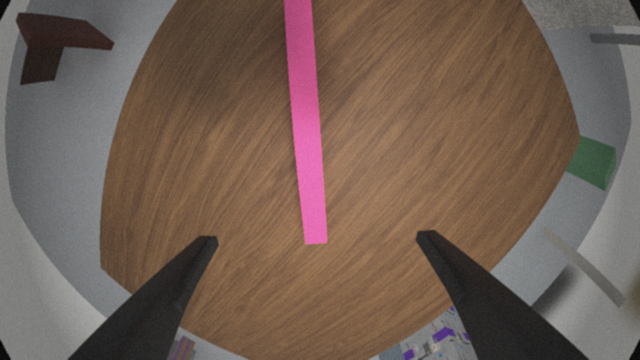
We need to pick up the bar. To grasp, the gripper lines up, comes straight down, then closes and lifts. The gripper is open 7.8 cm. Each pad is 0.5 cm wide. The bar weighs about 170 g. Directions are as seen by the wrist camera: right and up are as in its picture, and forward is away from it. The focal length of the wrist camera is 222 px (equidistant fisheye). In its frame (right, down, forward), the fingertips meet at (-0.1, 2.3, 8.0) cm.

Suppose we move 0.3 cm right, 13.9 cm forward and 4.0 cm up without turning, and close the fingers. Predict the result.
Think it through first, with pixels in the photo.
Open fingertips: (282, 163) and (360, 162)
Their height above the table: 2.0 cm
Way in: clear.
The fingers overlap it by 1.0 cm from their tips.
Width at the pads: 2.4 cm
Once gripped, the pads press on it about 5° from head-on.
Weight: about 170 g
Center of mass: (306, 125), 3.7 cm horizontally from the middle of where it's gripped
The pads can hold that.
Answer: It's held firmly, and lifts cleanly.
